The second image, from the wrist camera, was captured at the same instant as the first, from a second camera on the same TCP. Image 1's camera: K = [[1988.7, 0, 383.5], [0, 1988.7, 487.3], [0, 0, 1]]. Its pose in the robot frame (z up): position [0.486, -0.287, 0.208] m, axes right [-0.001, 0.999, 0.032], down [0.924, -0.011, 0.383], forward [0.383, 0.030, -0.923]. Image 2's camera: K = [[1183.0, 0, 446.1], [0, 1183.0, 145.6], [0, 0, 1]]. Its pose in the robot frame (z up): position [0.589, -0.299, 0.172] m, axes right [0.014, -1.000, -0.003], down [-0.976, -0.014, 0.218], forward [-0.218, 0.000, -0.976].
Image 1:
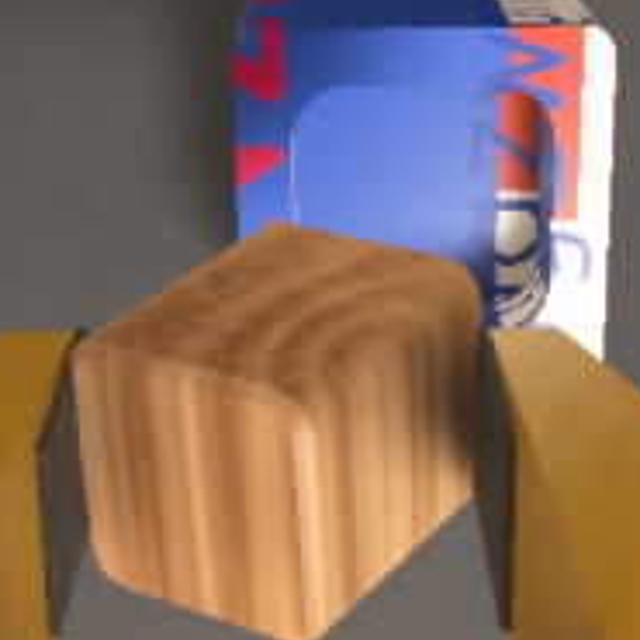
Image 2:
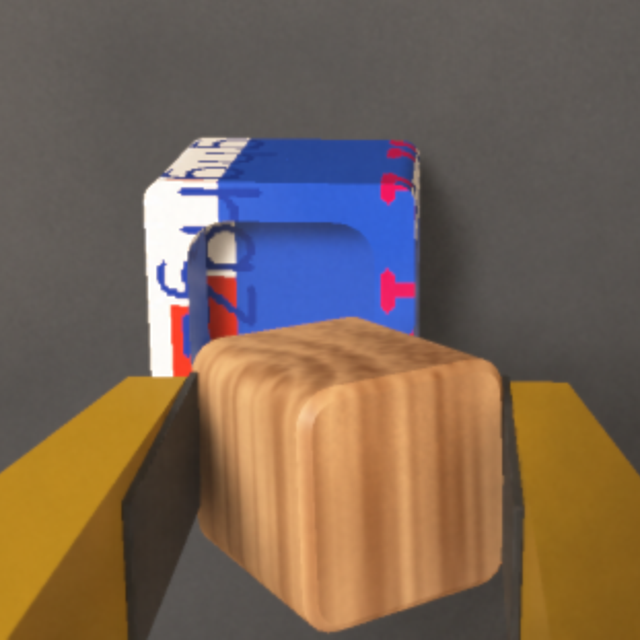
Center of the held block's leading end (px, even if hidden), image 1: [374, 355]
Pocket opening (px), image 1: [423, 215]
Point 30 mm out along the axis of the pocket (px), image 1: [442, 312]
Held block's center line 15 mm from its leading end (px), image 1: [264, 441]
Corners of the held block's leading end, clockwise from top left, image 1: [268, 223], [476, 269], [480, 486], [283, 431]
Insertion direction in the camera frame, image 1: [-0.03, -0.38, 0.92]
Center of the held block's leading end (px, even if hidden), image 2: [287, 424]
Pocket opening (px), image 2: [281, 311]
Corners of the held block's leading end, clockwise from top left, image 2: [196, 349], [363, 321], [369, 493], [204, 535]
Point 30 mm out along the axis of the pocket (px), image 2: [242, 411]
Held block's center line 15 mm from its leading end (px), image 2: [359, 464]
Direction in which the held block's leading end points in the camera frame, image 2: [-0.55, -0.04, 0.83]
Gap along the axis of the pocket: 36.0 mm
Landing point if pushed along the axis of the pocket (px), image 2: [324, 300]
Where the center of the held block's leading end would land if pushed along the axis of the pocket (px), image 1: [363, 232]
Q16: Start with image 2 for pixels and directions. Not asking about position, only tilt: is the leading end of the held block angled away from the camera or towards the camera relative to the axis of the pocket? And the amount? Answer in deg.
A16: 21° away
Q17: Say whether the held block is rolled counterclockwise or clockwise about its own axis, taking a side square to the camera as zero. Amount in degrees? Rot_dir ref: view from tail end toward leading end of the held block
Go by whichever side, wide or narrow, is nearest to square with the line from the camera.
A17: 36° counterclockwise
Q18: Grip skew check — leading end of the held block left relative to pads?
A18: Yes
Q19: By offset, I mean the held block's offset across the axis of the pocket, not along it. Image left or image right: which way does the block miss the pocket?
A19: Image right
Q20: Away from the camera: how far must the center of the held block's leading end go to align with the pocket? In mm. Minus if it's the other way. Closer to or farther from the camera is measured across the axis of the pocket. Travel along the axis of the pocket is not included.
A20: +3.2
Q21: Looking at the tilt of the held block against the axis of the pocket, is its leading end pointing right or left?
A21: Left
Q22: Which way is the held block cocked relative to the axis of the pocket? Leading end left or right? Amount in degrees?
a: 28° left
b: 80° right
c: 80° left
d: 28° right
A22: a
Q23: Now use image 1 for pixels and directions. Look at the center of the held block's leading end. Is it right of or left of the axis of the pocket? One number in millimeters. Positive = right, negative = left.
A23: -5.7
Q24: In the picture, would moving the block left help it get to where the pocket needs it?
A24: No
